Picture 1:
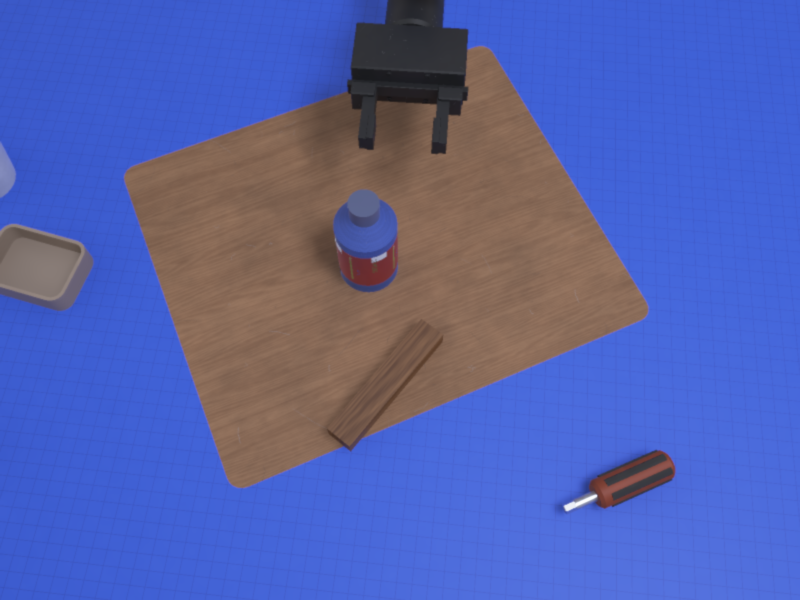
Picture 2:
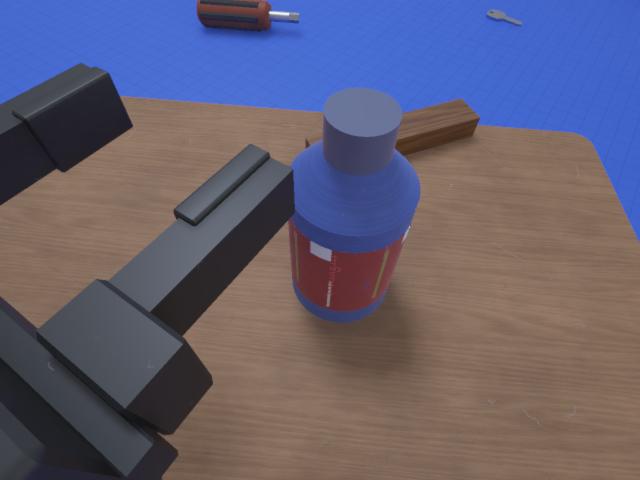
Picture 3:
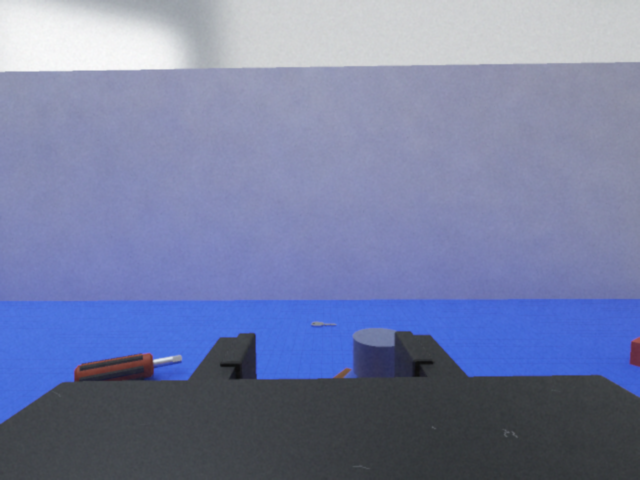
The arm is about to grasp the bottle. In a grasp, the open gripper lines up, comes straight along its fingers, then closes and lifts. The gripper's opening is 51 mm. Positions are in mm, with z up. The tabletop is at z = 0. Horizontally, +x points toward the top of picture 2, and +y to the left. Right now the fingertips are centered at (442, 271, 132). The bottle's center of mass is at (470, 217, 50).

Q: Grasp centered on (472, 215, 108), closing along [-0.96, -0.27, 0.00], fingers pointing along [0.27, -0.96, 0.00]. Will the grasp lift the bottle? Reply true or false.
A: true
